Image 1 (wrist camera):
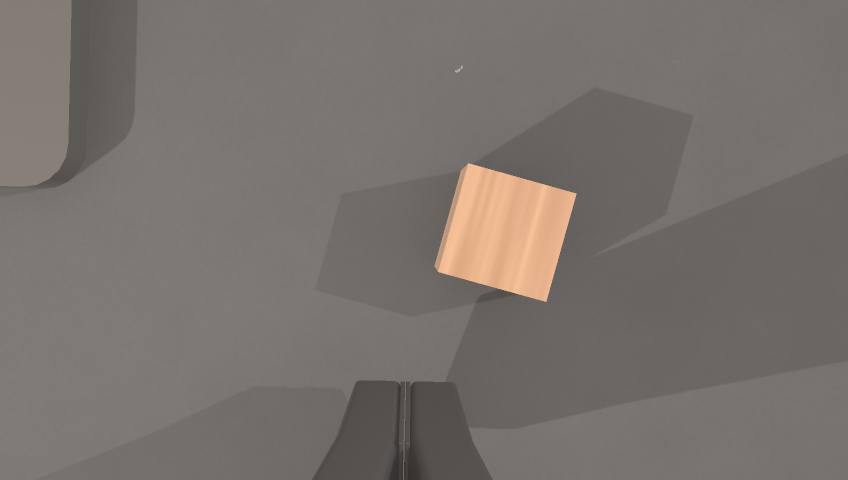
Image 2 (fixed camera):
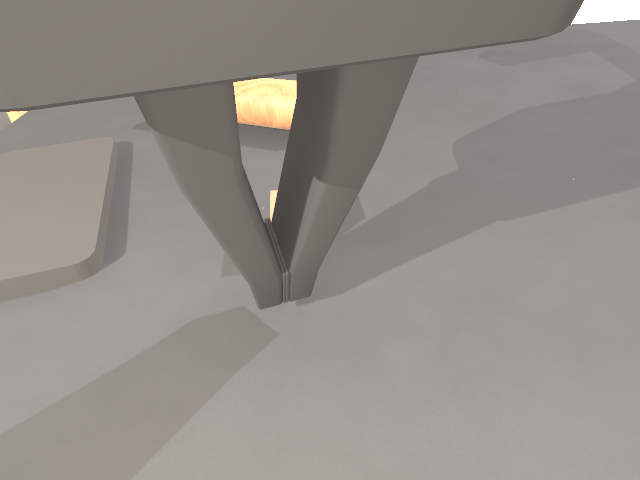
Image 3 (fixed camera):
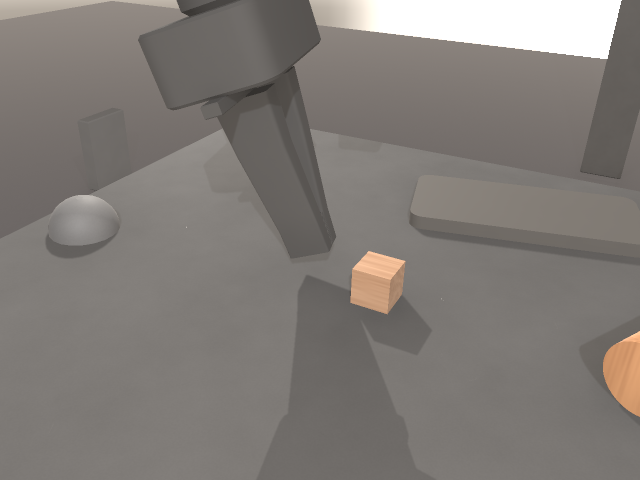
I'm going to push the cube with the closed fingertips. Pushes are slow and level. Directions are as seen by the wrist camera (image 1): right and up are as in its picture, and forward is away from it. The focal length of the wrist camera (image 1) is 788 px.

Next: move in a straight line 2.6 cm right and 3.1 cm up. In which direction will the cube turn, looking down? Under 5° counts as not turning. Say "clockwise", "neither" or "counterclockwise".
counterclockwise

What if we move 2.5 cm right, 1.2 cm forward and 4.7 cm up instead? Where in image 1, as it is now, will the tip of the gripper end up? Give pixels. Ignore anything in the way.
[527, 194]

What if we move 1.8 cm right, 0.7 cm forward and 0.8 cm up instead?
[493, 385]
